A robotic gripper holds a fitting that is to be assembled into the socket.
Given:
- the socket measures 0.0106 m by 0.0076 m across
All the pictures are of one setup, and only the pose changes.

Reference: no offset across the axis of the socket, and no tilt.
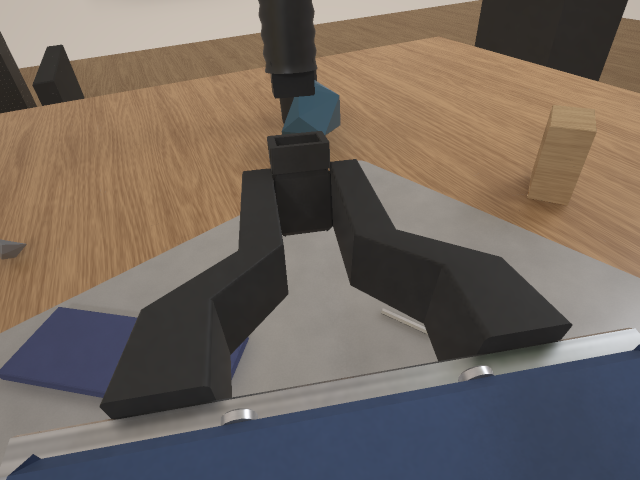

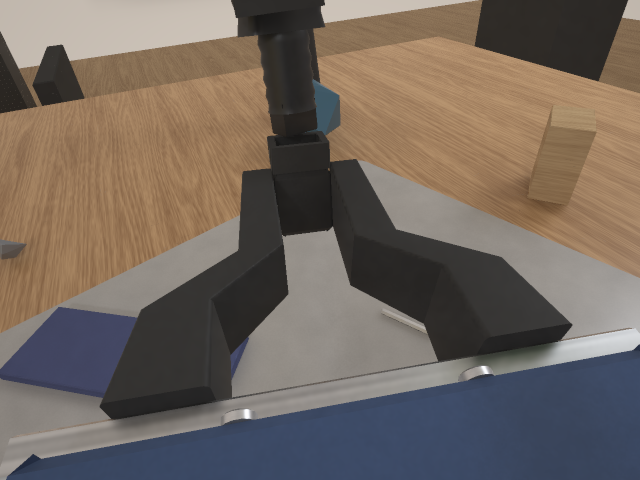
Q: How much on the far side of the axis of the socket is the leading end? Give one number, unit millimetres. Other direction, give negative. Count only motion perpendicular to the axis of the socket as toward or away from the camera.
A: 2.4
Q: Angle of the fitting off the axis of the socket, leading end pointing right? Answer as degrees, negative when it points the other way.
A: 3
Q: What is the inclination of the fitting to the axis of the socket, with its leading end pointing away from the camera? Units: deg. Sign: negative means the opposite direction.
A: -2
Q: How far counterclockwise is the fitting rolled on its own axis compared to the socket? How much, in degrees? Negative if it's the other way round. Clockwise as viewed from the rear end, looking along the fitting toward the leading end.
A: 27
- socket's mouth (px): (297, 139)

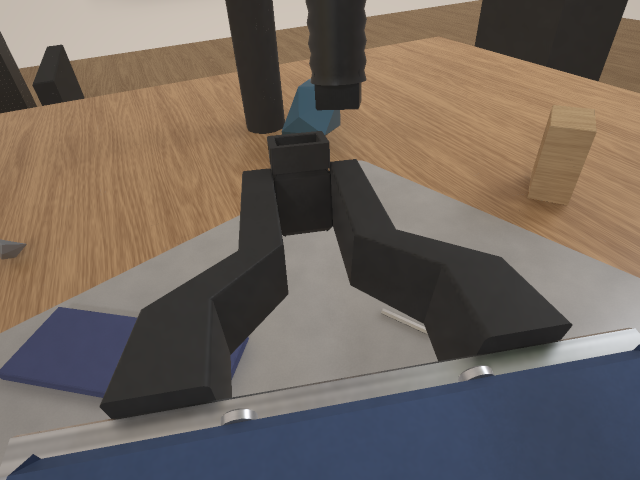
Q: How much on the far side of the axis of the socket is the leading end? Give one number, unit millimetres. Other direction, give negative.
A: -7.3
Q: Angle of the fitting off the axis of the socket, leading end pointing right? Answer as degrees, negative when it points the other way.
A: 0
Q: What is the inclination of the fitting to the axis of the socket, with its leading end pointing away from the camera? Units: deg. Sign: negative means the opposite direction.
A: 0
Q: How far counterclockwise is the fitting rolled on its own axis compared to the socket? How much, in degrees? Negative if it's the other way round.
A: -19
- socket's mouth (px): (297, 139)

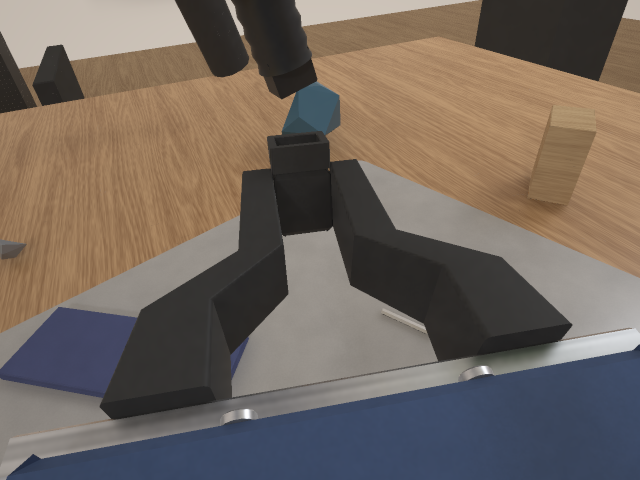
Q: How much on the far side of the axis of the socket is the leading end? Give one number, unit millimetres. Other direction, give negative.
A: -4.8
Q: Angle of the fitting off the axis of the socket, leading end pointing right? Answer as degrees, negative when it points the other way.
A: 14
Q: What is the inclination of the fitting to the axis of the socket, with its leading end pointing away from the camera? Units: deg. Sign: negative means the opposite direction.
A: 13
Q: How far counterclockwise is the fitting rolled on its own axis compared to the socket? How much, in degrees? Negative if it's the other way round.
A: 17
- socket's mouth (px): (297, 139)

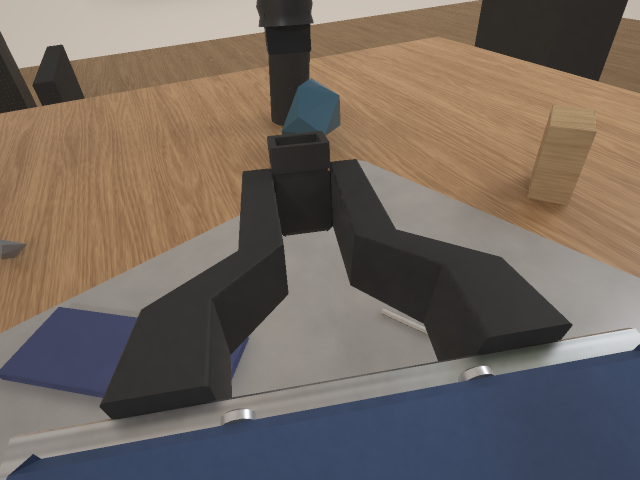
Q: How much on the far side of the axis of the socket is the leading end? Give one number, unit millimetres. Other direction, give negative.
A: 0.4
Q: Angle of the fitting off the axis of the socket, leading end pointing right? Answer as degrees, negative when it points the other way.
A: 0
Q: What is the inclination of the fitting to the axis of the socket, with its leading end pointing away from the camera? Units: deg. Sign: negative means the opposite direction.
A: 0
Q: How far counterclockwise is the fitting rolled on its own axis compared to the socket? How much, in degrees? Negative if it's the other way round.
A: 0
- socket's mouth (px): (297, 139)

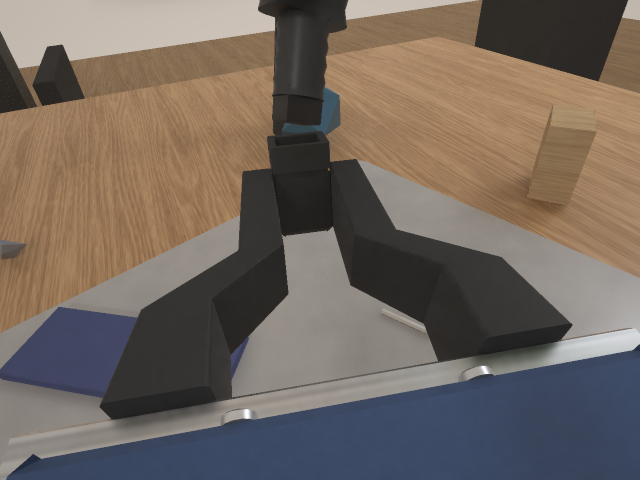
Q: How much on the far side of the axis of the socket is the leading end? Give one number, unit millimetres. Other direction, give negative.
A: -4.3
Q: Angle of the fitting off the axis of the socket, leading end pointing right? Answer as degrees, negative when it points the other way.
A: -9
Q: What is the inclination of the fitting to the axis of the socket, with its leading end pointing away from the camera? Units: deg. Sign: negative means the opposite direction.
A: -17
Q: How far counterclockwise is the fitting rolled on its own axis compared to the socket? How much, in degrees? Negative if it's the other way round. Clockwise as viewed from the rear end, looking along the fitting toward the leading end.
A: 27
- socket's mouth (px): (297, 139)

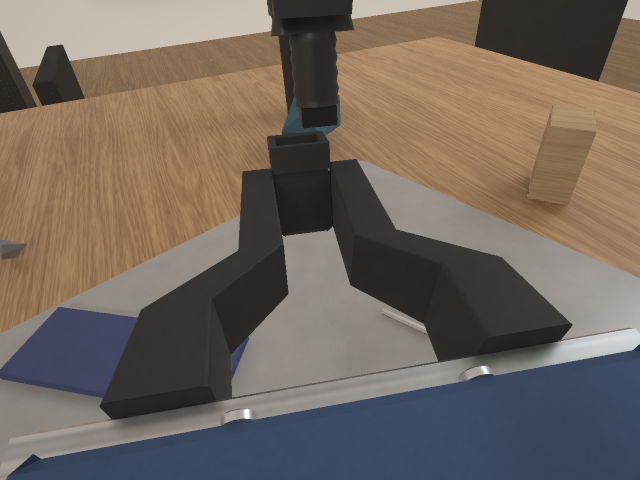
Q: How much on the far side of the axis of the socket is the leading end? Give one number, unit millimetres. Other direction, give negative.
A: 11.7
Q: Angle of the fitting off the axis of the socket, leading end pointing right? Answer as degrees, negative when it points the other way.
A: 1
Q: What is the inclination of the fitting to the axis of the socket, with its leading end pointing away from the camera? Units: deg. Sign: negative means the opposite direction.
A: -3
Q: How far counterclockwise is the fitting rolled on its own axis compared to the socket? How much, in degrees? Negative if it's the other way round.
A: 0
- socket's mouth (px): (297, 139)

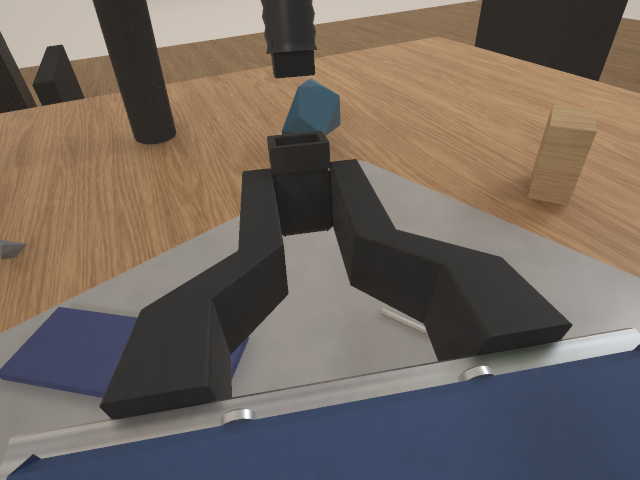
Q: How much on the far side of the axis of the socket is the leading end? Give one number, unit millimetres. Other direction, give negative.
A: 4.8
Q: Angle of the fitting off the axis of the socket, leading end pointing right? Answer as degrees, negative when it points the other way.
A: 1
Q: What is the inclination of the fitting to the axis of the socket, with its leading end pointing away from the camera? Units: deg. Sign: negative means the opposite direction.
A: -5
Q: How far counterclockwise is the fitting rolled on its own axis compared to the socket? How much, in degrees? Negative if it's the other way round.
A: 1
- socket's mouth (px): (297, 139)
